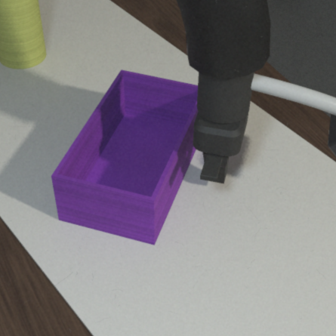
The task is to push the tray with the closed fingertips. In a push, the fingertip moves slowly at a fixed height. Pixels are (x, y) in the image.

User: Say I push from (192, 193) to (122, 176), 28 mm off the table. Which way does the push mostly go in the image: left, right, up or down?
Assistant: left

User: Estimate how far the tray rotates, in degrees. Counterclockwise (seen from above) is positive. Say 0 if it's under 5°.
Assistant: -24
